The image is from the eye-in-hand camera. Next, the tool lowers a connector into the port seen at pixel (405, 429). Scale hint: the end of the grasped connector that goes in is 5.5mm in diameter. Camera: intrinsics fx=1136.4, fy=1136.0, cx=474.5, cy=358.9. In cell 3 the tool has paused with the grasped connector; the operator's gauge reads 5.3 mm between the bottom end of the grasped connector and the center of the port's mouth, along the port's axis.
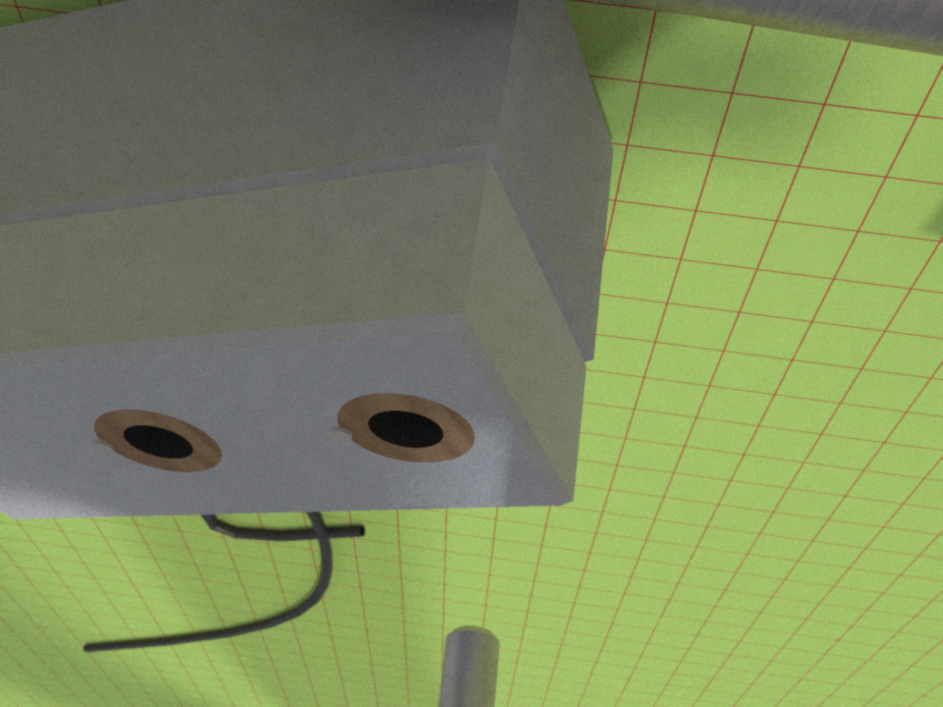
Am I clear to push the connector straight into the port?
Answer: No. Tilt the connector's back end 2 degrees left, pivoting on its tip. Move the connector 9 mm left and 31 mm towards the camera. Then push it straight in.

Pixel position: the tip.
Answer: (473, 632)

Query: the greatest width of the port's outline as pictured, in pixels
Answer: 76 px

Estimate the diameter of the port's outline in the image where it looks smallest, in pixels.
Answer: 36 px

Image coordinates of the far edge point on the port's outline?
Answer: (404, 446)

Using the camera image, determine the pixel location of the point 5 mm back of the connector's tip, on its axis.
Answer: (468, 681)

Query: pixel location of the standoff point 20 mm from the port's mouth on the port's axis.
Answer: (359, 674)

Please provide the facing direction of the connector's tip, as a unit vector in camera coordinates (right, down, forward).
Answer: [0.09, -0.83, 0.55]

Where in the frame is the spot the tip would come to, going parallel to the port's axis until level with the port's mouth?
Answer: (480, 582)
